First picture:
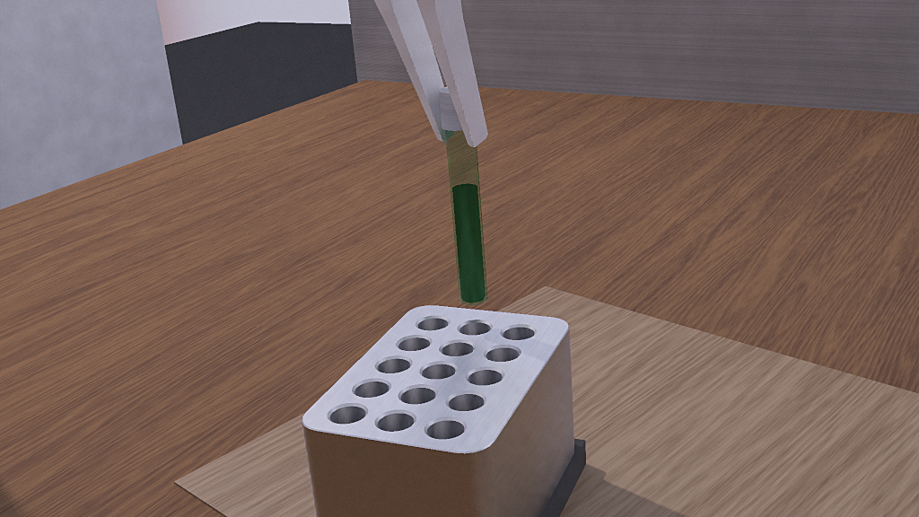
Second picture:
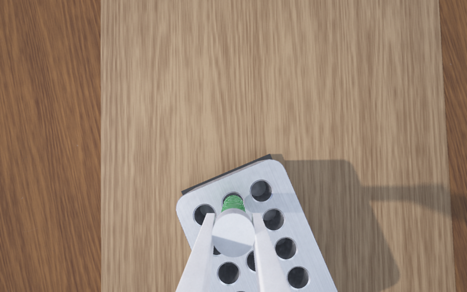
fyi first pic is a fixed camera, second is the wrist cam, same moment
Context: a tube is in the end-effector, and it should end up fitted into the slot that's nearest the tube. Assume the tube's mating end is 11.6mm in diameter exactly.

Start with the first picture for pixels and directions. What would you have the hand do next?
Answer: It's lined up and straight, so push it straight in.
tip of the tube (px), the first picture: (473, 300)
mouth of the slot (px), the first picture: (474, 327)
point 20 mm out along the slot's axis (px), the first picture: (471, 282)
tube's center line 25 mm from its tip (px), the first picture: (469, 242)
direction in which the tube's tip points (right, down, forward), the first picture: [0.08, 0.93, 0.36]
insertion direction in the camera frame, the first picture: [0.08, 0.93, 0.37]
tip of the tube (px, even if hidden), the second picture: (233, 205)
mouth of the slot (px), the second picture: (233, 203)
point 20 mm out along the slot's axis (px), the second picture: (233, 207)
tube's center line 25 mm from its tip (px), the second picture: (233, 210)
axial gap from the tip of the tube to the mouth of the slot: 12 mm
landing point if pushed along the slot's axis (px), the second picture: (233, 202)
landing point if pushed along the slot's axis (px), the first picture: (475, 327)
